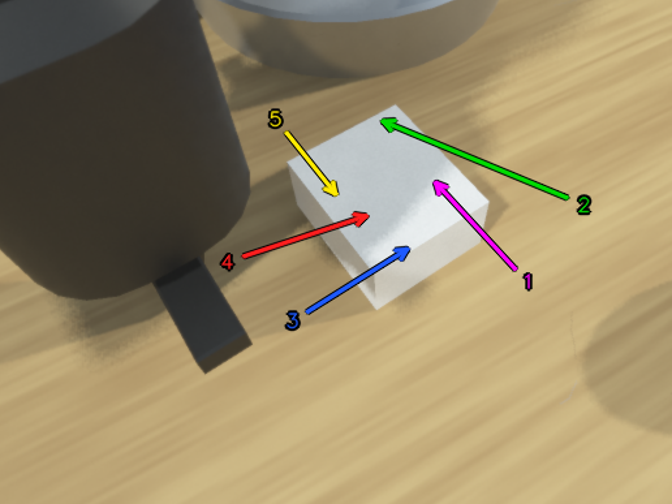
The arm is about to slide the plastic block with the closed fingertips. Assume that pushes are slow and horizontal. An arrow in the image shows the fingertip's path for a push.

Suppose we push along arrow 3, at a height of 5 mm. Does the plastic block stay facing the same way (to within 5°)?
No.
